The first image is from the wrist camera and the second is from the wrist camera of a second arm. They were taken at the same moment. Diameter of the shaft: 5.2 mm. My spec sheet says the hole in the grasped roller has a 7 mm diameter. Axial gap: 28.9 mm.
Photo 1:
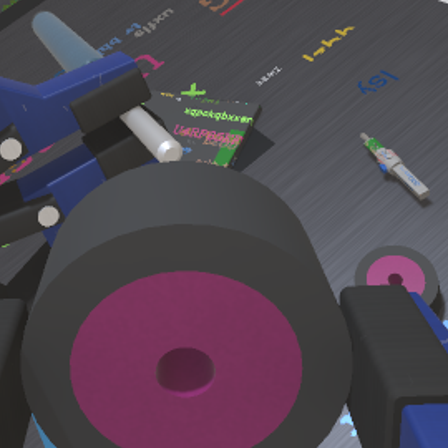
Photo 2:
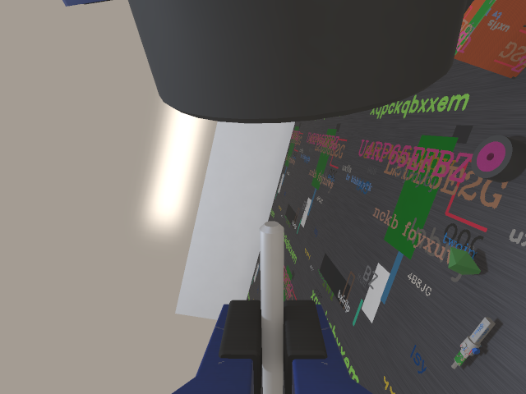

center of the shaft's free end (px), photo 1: (171, 155)
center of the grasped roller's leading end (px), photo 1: (181, 282)
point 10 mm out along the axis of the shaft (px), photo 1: (191, 175)
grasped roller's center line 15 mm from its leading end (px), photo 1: (184, 355)
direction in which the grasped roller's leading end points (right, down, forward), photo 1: [0.02, -0.28, 0.96]
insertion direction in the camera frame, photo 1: [-0.30, -0.24, 0.92]
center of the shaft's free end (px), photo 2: (271, 223)
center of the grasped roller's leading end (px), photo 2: (296, 70)
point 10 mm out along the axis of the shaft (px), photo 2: (271, 177)
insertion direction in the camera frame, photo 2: [0.02, 0.95, 0.32]
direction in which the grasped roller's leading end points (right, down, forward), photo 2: [0.13, 0.80, 0.59]
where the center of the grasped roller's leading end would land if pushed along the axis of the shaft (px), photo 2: (292, 249)
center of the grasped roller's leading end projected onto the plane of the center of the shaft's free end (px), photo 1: (127, 199)

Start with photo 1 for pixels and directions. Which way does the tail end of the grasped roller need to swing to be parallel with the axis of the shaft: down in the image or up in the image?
up

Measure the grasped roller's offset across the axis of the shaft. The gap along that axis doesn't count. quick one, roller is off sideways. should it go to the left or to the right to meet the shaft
to the right

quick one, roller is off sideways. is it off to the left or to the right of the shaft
to the left

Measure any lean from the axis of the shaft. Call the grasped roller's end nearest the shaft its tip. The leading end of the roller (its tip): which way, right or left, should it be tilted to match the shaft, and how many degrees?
Left, 19°

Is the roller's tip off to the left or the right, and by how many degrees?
The right, 19°

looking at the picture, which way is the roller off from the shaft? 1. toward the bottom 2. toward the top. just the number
1

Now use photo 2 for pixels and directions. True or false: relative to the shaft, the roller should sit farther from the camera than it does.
True
